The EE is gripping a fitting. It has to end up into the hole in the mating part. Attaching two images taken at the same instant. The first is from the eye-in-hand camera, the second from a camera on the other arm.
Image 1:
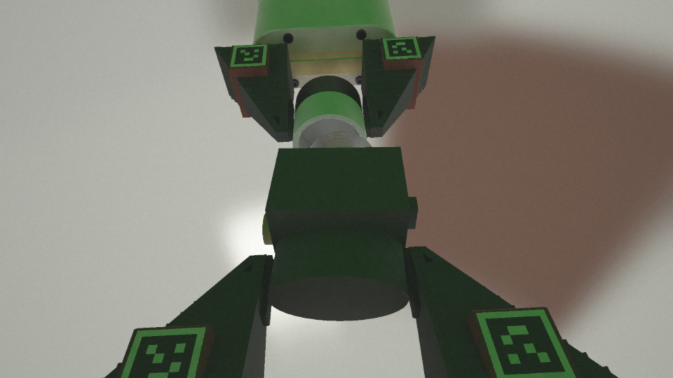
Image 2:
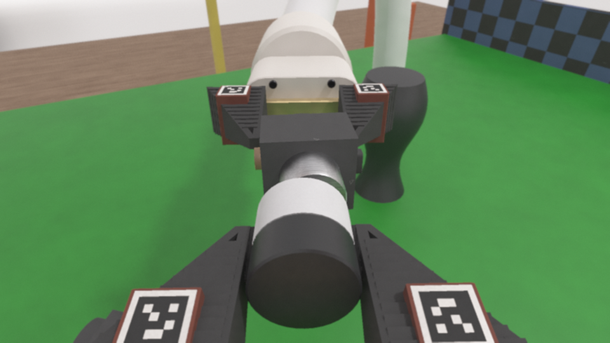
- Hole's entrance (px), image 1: (330, 146)
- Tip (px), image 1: (341, 158)
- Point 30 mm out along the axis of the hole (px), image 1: (332, 197)
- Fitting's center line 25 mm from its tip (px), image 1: (340, 204)
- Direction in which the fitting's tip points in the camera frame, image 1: [0.03, -0.68, 0.74]
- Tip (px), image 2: (313, 202)
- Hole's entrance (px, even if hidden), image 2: (302, 215)
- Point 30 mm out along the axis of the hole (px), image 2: (302, 170)
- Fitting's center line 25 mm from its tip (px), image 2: (307, 168)
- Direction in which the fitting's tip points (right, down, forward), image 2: [0.08, 0.52, -0.85]
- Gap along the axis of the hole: 12.9 mm
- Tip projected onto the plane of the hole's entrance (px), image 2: (314, 224)
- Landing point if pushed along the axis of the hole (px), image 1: (339, 138)
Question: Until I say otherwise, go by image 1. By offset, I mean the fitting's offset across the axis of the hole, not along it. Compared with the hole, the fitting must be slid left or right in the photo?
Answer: Left
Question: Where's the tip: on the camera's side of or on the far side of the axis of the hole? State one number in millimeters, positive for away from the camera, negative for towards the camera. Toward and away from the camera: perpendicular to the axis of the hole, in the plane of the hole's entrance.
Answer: -3.8
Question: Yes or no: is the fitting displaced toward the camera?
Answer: Yes
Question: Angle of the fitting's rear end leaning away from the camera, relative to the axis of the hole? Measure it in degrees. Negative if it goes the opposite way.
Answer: -0.3
